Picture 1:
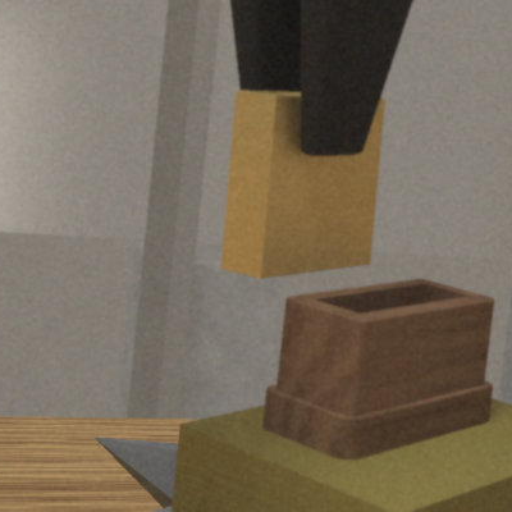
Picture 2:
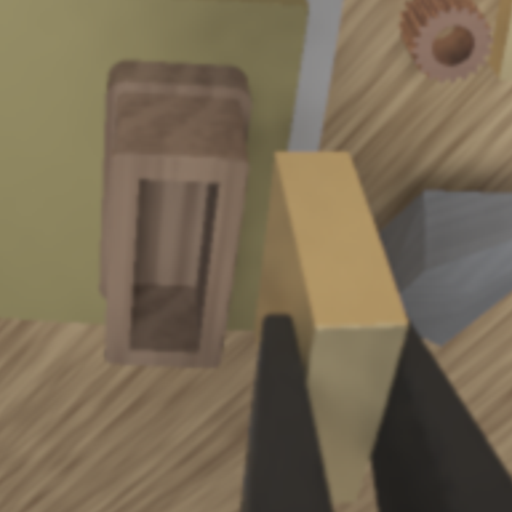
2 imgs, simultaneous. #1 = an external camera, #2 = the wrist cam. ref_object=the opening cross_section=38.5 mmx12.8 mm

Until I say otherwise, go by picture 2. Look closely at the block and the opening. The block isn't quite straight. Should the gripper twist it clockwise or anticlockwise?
clockwise
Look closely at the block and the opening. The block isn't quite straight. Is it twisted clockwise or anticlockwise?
anticlockwise
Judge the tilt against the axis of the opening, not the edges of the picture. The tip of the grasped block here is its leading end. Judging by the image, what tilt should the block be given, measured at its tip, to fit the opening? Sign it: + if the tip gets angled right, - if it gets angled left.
2°
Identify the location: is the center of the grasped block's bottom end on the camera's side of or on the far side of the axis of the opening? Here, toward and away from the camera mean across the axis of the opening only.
camera's side
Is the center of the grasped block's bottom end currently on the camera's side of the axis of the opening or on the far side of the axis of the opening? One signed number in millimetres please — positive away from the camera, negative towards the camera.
-6
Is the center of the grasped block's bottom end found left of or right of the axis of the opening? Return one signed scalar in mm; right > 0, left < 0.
22
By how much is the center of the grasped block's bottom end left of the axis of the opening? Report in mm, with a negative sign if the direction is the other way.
-22
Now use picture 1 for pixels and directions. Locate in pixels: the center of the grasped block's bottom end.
(298, 266)
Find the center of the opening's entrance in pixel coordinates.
(394, 297)
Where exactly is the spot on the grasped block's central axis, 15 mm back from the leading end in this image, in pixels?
(304, 199)
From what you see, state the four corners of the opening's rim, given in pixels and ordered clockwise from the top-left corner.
(313, 299), (425, 283), (470, 295), (359, 313)
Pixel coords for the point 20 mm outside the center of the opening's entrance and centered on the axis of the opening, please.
(405, 206)
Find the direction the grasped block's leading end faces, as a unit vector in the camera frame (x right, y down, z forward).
[-0.09, 0.99, 0.07]
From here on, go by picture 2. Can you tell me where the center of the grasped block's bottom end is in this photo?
(298, 246)
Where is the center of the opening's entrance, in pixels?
(171, 273)
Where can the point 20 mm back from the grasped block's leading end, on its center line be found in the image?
(318, 331)
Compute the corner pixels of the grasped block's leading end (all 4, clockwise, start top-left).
(275, 151), (348, 151), (318, 327), (254, 328)
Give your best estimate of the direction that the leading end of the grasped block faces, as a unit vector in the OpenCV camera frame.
[-0.02, -0.49, 0.87]
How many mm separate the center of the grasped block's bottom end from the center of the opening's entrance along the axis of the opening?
3 mm
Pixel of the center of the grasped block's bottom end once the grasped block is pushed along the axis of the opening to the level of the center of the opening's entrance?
(296, 234)
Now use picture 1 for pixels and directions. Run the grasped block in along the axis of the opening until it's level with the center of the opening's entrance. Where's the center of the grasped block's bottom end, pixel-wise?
(296, 281)
